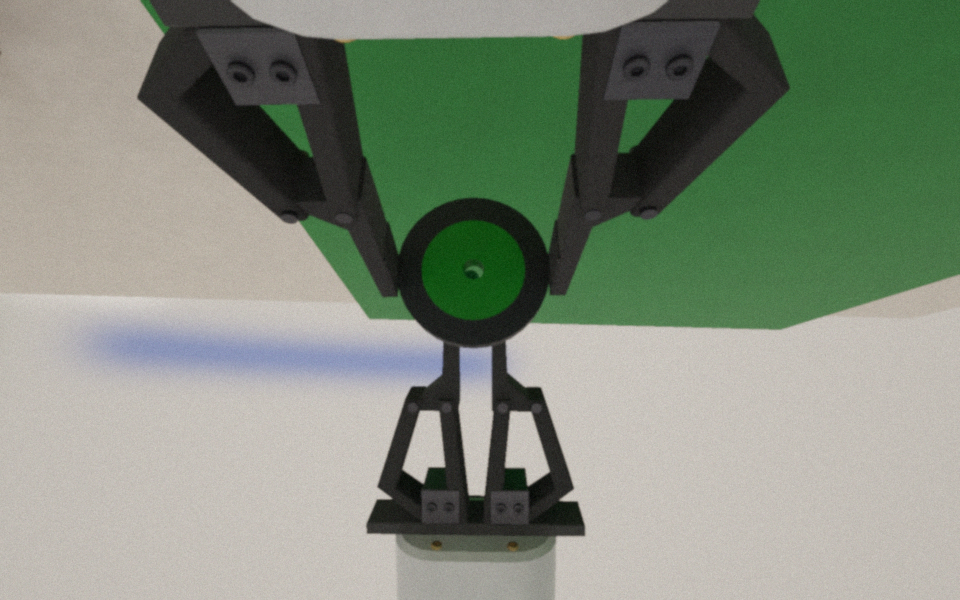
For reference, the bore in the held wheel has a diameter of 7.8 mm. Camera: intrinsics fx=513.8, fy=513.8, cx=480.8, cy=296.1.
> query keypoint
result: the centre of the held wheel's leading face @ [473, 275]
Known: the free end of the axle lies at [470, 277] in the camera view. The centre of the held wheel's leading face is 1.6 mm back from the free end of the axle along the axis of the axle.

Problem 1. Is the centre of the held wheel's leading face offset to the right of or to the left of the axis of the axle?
right
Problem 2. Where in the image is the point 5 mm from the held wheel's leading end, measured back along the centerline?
[473, 272]
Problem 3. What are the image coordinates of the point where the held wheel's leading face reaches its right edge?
[547, 275]
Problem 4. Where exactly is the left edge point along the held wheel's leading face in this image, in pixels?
[401, 275]
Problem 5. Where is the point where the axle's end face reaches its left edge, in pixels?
[464, 277]
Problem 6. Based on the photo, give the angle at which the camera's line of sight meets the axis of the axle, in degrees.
15 degrees
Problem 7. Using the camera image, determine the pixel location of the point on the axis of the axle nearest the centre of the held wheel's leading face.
[469, 276]
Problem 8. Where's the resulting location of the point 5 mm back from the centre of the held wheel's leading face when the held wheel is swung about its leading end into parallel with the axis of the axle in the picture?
[473, 272]
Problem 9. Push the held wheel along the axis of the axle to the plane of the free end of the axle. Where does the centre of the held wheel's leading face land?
[474, 276]
